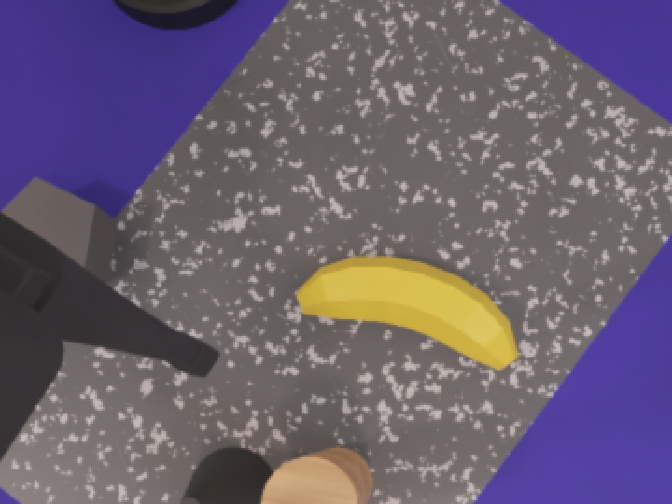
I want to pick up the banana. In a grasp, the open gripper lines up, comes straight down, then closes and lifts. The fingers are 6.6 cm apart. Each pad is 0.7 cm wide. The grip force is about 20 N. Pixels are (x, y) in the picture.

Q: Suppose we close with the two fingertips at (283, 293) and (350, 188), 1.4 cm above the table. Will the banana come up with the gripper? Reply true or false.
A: false
